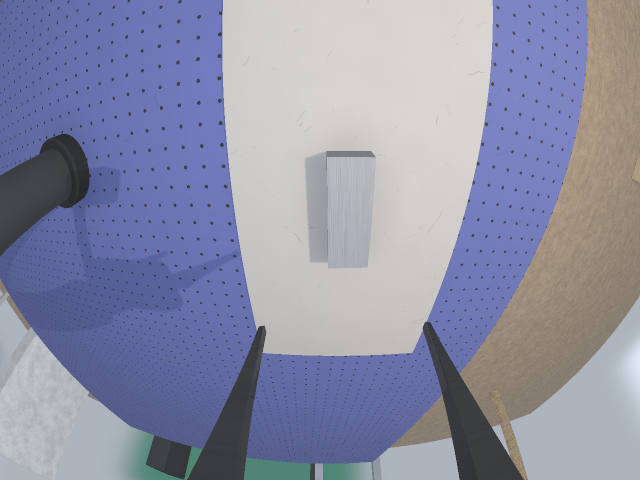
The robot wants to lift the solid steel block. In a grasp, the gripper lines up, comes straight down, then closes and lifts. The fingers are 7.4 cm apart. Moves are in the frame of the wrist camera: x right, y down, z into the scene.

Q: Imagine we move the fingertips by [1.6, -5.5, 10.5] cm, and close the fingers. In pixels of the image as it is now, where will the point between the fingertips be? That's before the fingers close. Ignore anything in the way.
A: [353, 222]

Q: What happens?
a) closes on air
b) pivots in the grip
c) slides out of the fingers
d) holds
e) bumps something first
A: a

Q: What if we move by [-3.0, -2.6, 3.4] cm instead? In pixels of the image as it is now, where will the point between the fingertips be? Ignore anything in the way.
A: [288, 265]

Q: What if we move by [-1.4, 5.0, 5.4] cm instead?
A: [316, 370]

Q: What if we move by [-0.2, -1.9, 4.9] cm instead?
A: [335, 275]

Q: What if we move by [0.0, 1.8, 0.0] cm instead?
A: [345, 364]
